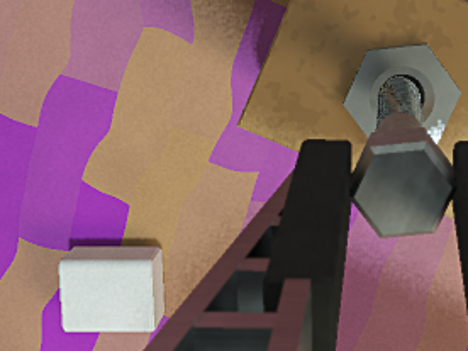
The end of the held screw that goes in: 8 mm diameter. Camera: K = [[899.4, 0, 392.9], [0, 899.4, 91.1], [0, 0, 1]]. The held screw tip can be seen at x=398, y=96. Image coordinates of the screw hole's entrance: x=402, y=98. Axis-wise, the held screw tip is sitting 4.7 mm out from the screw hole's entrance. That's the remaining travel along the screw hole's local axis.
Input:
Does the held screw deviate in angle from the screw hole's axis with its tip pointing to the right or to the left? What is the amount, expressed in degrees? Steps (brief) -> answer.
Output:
Tip at x=398, y=96
50 mm back along its center line: x=402, y=181
If it were straight, that would be at x=407, y=166
The difference has a component of 5.1 px to the left
At about 7.57 px/mm, that's 5.1 / 7.57 = 0.7 mm
Its tail end leans asin(0.7 / 50) = 1° that way, so its tip points to the right
Final answer: 1° right
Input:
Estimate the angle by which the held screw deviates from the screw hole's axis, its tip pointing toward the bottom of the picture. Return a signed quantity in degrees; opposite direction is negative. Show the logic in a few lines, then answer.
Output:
Tip at x=398, y=96
50 mm back along its center line: x=402, y=181
If it were straight, that would be at x=407, y=166
The difference has a component of 15.4 px toward the bottom of the picture
At about 7.33 px/mm, that's 15.4 / 7.33 = 2.1 mm
Its tail end leans asin(2.1 / 50) = 2° that way, so its tip points toward the top of the picture
Final answer: -2
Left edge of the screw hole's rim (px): x=379, y=98
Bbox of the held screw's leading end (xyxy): [378, 76, 419, 116]
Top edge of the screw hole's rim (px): x=402, y=75
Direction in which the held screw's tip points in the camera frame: [0.00, -0.22, 0.98]
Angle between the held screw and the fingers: 5°
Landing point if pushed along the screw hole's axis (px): x=398, y=92
